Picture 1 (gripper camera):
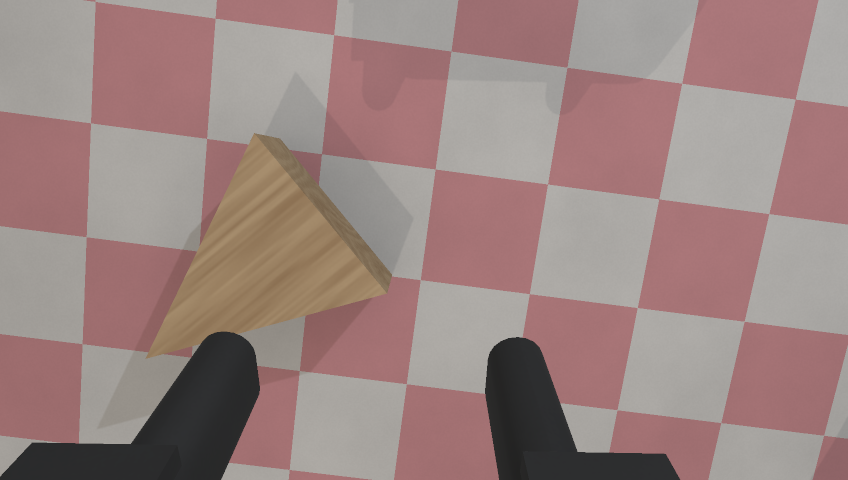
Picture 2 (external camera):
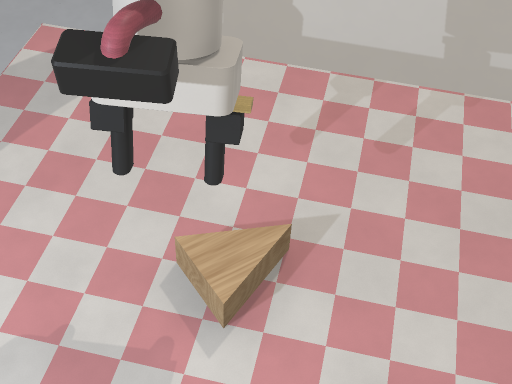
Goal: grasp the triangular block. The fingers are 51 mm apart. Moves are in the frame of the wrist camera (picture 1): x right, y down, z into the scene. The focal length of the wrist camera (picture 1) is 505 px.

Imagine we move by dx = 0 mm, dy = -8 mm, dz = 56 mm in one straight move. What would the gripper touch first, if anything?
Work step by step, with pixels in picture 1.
Path of the gripper's tip: (372, 370) to (388, 303)
Height above the table: 98 mm to 41 mm
Nothing is in the way.
Answer: Nothing
